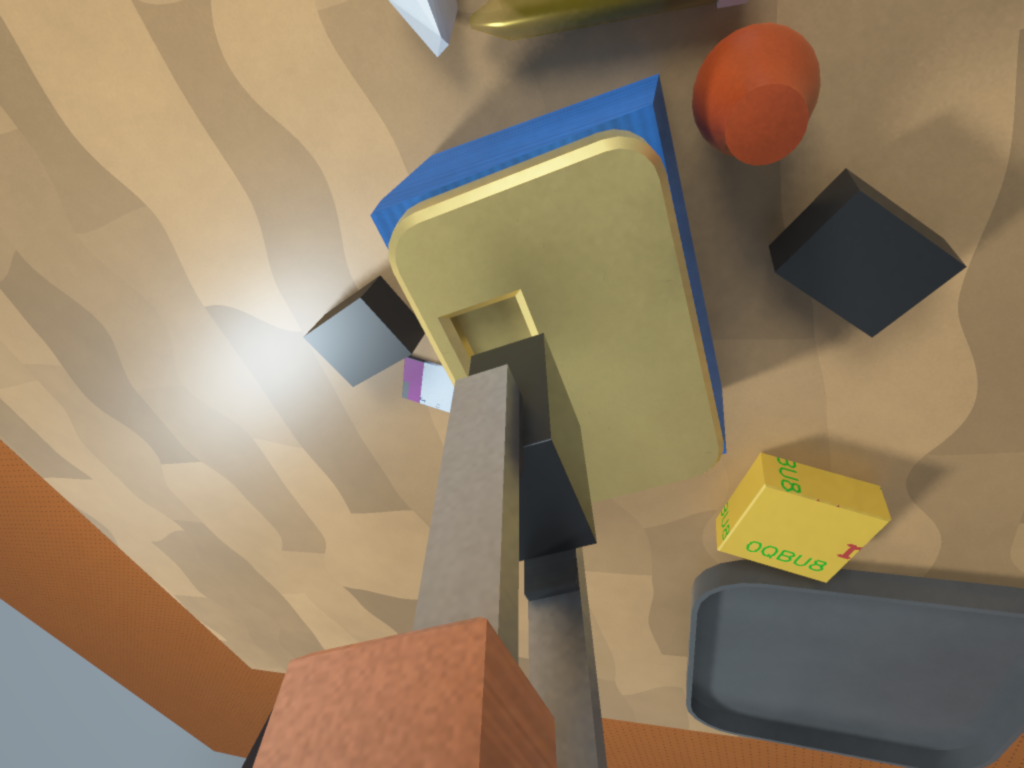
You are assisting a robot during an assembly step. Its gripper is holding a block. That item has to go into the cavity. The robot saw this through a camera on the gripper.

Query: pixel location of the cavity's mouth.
(502, 356)
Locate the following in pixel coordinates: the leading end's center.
(528, 392)
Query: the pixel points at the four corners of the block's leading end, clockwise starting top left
(471, 355), (543, 332), (580, 425), (514, 444)
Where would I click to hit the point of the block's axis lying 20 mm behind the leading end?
(529, 455)
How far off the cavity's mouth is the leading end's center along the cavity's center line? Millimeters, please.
18 mm
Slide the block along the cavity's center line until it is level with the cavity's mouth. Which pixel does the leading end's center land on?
(527, 348)
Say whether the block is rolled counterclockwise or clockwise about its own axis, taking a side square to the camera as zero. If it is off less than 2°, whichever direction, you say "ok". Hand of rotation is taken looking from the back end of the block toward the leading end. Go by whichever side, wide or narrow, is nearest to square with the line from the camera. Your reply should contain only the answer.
counterclockwise
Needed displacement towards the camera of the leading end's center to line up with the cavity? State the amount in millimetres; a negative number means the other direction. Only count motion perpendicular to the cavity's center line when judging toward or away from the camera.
-2
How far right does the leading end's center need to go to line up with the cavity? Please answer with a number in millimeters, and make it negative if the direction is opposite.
-6
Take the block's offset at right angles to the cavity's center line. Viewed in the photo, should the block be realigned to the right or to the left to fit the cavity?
Left
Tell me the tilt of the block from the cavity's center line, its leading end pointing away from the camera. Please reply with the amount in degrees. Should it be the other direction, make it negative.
0
